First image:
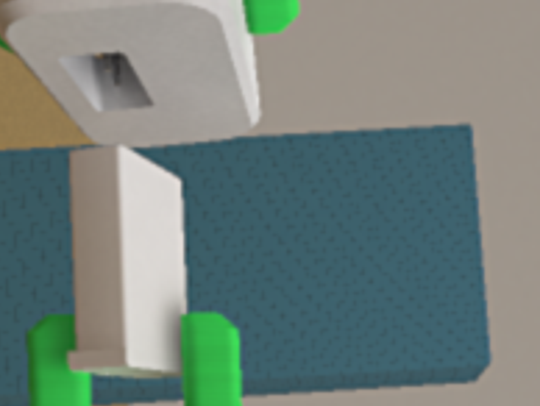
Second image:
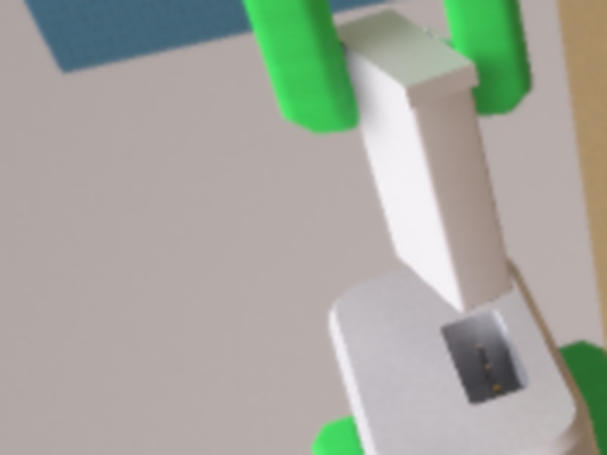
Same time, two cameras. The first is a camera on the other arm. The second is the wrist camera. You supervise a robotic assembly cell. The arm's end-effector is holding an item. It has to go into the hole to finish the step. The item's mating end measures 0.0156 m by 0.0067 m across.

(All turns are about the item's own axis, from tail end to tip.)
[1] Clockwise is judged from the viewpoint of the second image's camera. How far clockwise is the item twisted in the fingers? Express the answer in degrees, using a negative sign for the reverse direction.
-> -30
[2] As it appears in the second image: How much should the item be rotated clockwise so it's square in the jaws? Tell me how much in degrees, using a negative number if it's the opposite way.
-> 30
